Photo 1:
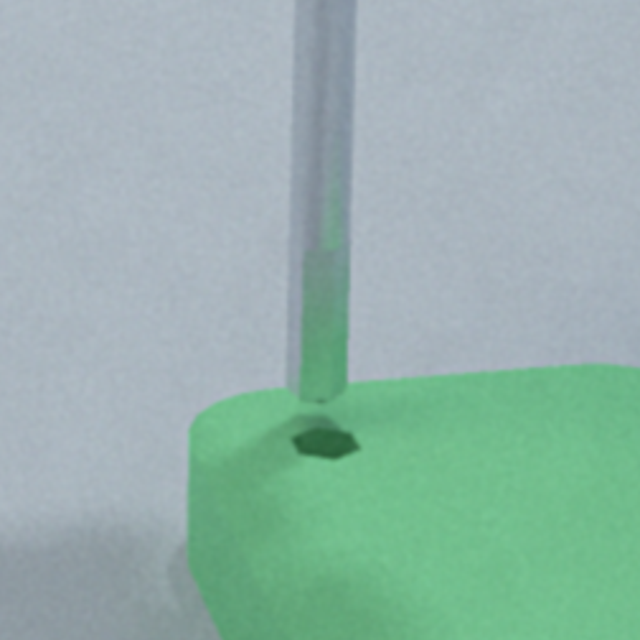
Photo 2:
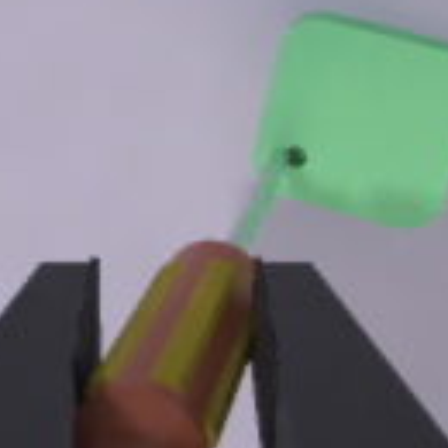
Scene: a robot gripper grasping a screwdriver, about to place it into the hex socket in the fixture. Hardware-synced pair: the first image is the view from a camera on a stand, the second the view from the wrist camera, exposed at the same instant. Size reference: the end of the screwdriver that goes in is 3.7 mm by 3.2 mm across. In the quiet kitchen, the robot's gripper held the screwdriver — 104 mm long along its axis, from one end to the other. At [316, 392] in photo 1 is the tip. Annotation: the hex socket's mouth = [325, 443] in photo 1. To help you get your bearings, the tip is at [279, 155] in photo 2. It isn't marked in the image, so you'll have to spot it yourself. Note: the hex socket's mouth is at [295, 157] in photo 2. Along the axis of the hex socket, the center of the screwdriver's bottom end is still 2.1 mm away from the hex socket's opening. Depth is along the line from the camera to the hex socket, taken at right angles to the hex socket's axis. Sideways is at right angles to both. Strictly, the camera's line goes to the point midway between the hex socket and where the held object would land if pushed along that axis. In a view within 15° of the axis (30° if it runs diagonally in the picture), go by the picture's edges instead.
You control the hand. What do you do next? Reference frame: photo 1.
Twist the screwdriver 12.6° clockwise, as seen from its back end. Move the screwdriver 0.6 mm to the right and 2.6 mm toward the viewer. Then slide it straight in.
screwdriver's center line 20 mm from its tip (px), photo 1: [324, 80]
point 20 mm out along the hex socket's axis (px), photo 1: [333, 130]
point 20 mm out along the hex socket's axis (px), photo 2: [279, 193]
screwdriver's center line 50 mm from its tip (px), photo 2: [228, 261]
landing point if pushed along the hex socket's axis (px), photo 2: [281, 152]
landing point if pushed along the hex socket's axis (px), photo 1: [315, 423]
